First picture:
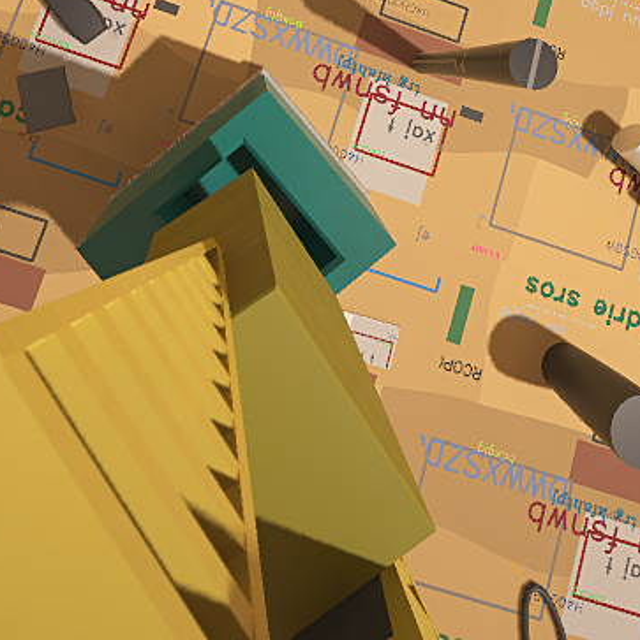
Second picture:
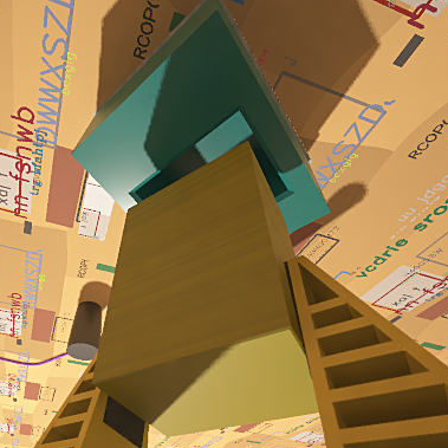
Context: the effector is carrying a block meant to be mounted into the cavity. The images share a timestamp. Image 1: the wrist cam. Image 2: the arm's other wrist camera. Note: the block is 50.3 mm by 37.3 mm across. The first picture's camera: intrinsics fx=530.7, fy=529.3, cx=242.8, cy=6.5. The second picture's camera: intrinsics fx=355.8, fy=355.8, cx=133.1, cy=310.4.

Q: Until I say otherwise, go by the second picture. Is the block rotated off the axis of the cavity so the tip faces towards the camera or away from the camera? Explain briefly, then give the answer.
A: Tip at (205, 214)
50 mm back along its center line: (209, 307)
If it were straight, that would be at (204, 301)
The difference has a component of 6.1 px away from the camera
At about 2.31 px/mm, that's 6.1 / 2.31 = 2.6 mm
Its rear end leans asin(2.6 / 50) = 3° that way, so its tip points towards the camera
Final answer: Towards
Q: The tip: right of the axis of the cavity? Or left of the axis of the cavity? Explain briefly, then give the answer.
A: Tip at (205, 214), cavity at (208, 192)
Gap along the axis ≈ 18.2 mm
Pushed straight in, it lands at (205, 192)
Its miss has a component of 3.2 px left
Scale that way ≈ 2.35 px/mm
Offset = 3.2 / 2.35 = 1.4 mm
Final answer: Left
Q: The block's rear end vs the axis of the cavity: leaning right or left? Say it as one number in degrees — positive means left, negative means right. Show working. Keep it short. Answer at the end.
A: Tip at (205, 214)
50 mm back along its center line: (209, 307)
If it were straight, that would be at (204, 301)
The difference has a component of 4.6 px right
At about 3.33 px/mm, that's 4.6 / 3.33 = 1.4 mm
Its rear end leans asin(1.4 / 50) = 2° that way, so its tip points left
Final answer: -2
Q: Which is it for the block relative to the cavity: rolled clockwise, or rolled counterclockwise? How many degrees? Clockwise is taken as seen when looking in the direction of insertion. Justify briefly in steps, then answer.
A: Across its tip, its midline runs from (153, 240) to (266, 183)
Matched to the cavity, that would run from (157, 244) to (263, 177)
So it's rolled about 7° clockwise
Final answer: 7° clockwise
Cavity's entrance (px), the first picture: (247, 237)
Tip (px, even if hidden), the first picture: (246, 265)
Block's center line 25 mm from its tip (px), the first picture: (250, 305)
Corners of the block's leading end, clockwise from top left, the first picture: (156, 232), (251, 169), (335, 298), (241, 363)
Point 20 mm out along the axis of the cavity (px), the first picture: (247, 263)
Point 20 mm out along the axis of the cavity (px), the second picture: (208, 217)
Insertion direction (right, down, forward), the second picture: [0.14, -0.72, 0.68]
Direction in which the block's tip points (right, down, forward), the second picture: [0.11, -0.75, 0.65]
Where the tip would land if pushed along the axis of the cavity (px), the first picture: (246, 241)
